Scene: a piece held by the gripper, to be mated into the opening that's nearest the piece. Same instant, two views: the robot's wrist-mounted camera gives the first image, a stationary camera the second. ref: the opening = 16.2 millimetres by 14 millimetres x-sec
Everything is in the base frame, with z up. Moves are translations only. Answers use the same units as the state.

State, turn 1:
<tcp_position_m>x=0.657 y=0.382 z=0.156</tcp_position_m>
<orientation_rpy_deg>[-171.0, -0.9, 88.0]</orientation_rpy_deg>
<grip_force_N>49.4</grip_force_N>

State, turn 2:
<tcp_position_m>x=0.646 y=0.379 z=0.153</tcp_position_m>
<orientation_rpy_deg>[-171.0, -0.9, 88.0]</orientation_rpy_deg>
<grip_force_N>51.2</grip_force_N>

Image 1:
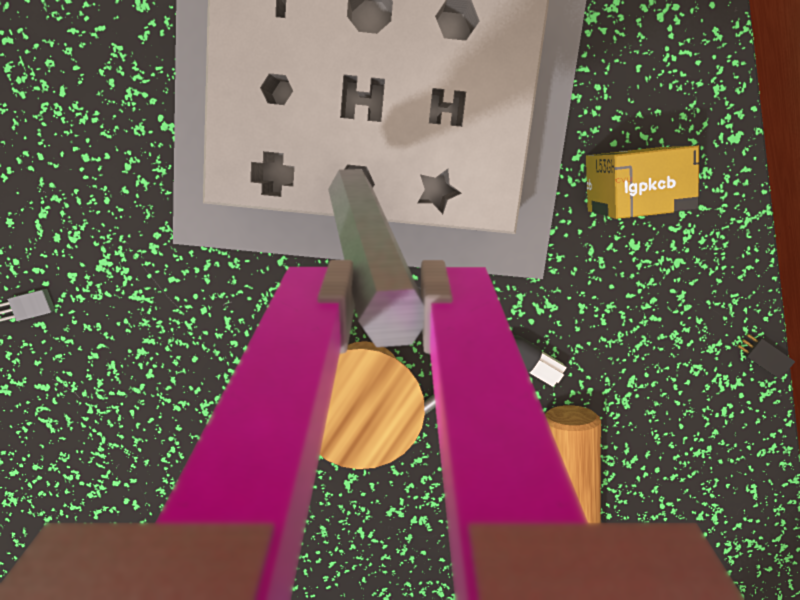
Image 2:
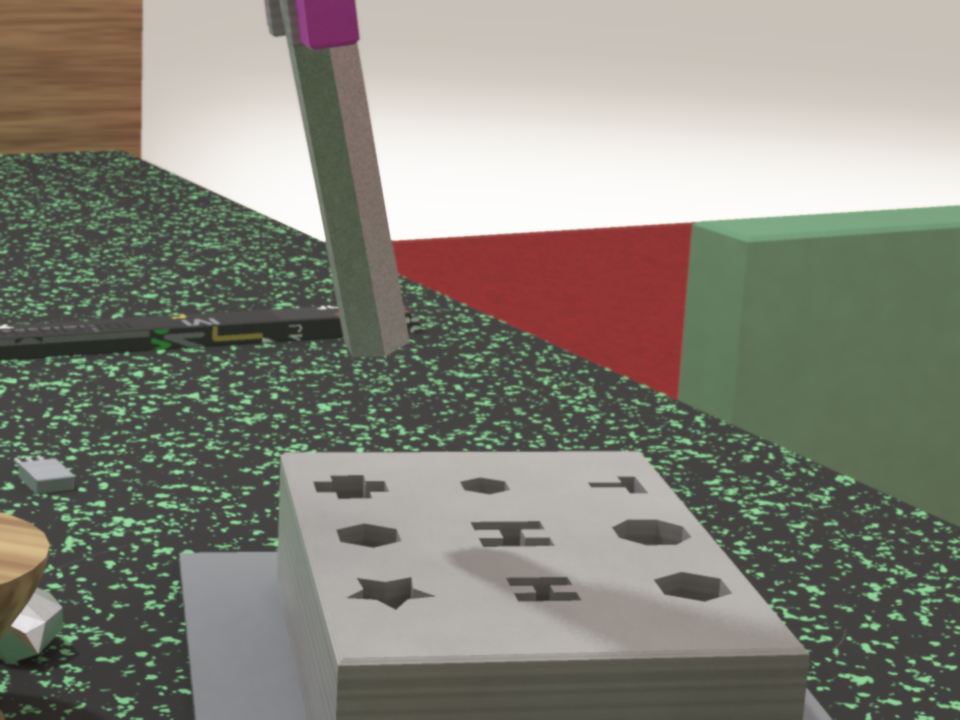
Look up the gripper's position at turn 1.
x=0.657 y=0.382 z=0.156
